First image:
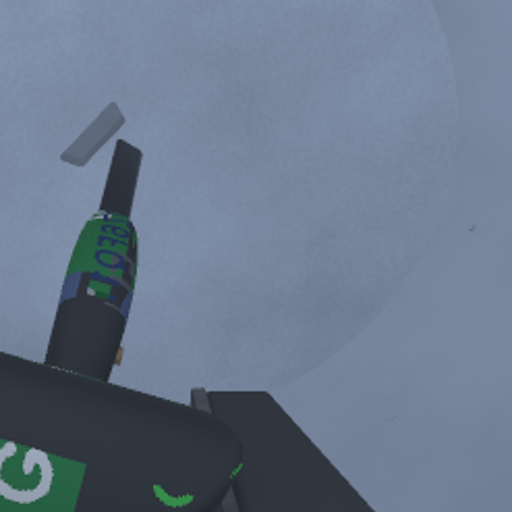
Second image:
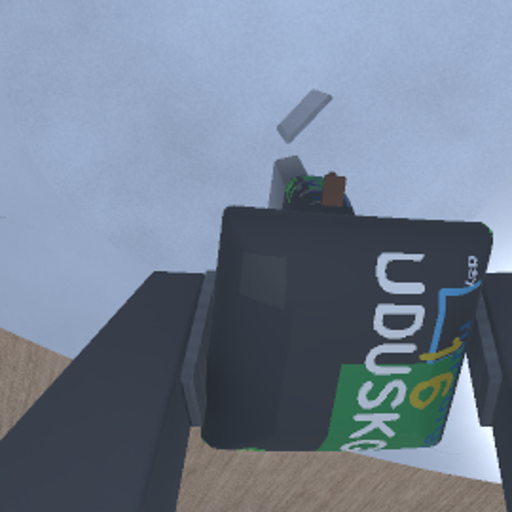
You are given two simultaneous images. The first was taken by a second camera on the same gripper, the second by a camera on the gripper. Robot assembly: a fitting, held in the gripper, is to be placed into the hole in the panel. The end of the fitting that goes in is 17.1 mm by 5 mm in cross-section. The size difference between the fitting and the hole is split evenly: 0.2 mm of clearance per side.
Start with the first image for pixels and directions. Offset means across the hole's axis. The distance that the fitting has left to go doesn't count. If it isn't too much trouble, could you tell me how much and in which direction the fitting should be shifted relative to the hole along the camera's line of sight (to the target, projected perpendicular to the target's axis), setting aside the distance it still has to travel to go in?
3.0 mm away from the camera

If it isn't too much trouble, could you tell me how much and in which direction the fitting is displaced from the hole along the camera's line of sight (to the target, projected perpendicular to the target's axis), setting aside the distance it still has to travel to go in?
3.0 mm toward the camera

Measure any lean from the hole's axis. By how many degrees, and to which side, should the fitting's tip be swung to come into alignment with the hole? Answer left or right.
15 degrees, left

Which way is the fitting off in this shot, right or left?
It's off to the right.

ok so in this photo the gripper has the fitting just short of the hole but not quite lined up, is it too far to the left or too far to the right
too far to the right

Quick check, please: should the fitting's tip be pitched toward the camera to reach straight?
No

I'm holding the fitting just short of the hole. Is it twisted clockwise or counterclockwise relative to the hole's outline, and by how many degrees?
Counterclockwise, 30 degrees.

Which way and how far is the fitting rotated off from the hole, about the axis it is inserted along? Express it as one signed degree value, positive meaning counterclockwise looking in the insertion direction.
+30°
